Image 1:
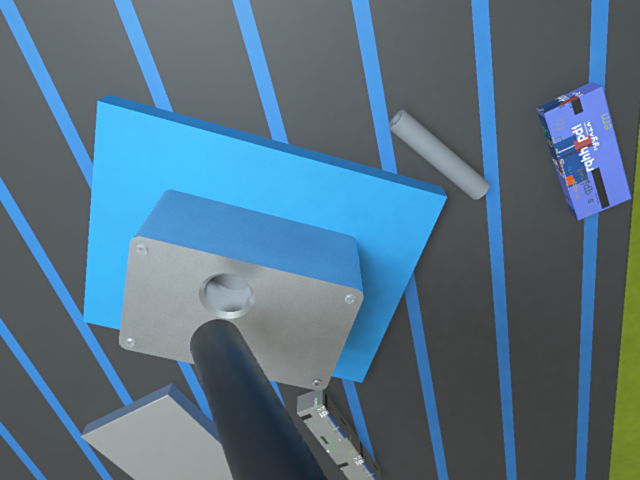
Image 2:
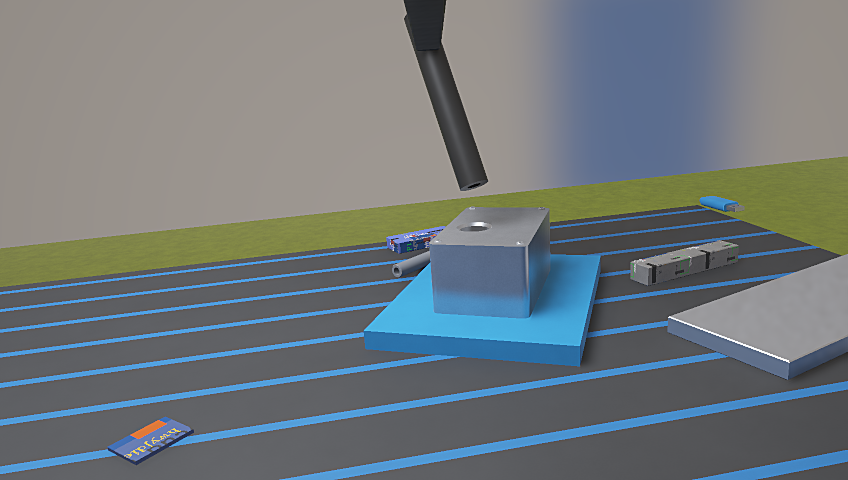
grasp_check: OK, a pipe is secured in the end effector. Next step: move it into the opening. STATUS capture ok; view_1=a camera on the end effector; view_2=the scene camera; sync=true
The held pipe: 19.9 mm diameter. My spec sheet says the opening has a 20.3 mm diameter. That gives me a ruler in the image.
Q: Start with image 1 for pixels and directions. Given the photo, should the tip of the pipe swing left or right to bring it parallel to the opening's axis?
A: right
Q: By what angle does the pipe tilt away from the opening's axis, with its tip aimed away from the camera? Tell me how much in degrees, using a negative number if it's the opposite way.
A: 22
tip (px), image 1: (216, 343)
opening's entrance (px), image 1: (226, 296)
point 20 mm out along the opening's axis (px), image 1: (218, 326)
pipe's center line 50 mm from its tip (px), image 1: (248, 414)
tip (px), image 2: (474, 185)
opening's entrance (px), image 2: (474, 226)
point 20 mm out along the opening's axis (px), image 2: (472, 198)
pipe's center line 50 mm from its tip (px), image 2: (451, 117)
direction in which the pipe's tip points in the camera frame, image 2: [0.30, 0.94, -0.15]
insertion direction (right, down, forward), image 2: [0.07, 0.96, 0.27]
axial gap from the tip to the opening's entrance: 28.3 mm
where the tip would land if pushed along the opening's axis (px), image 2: (476, 226)
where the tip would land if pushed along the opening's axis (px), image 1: (228, 299)
